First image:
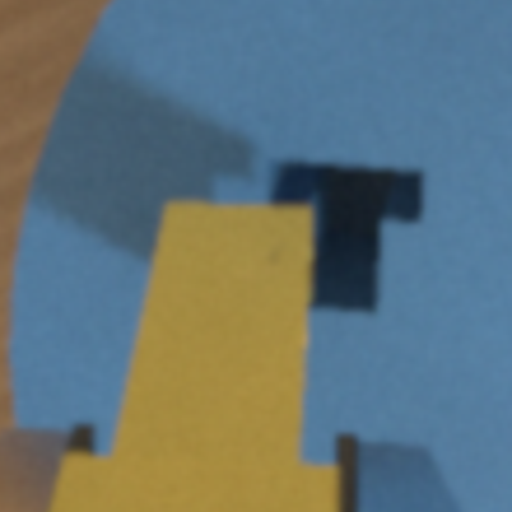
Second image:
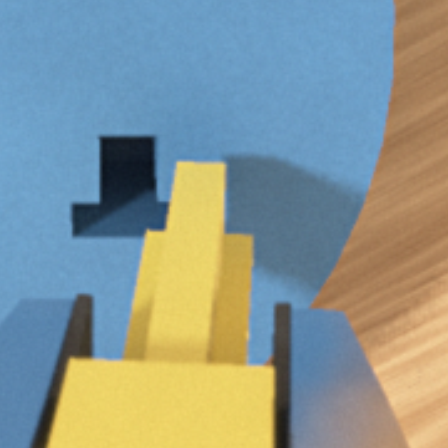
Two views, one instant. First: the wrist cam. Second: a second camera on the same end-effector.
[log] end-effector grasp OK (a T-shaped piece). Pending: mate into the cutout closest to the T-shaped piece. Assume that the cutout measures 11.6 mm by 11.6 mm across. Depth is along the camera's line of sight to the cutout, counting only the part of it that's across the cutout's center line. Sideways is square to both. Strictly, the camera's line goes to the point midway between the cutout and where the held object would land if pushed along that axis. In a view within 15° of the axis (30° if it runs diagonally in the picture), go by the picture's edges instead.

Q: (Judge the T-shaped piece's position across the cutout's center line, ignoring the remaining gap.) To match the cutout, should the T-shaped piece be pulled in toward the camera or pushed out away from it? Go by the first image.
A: Pulled in
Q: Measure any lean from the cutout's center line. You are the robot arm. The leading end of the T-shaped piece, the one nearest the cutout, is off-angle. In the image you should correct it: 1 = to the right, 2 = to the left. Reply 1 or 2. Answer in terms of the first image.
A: 1
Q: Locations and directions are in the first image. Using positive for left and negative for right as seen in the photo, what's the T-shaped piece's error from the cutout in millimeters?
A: +6.2 mm
